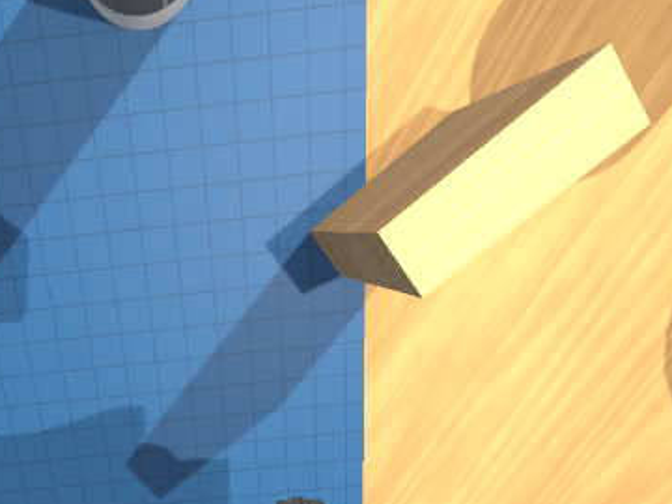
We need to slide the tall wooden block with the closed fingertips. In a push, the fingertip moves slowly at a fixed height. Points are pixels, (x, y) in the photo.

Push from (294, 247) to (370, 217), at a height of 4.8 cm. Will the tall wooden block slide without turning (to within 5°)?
Yes
